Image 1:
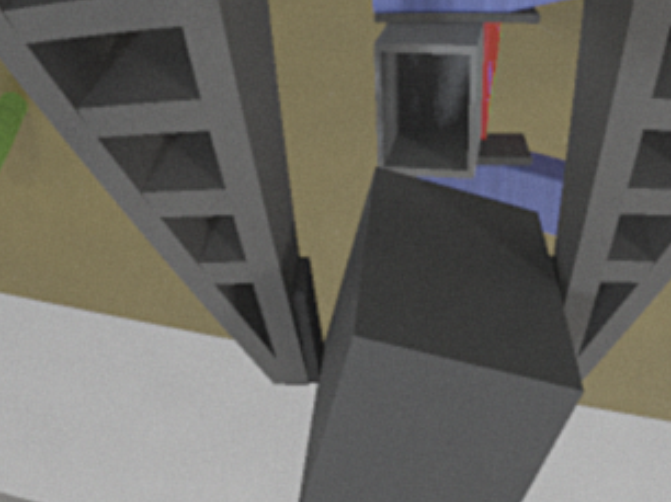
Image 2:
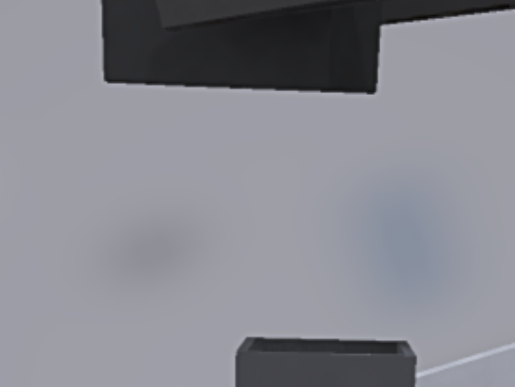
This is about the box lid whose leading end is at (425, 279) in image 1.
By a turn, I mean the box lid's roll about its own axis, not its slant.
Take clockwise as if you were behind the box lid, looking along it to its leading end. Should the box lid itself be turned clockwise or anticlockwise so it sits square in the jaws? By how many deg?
17 deg anticlockwise
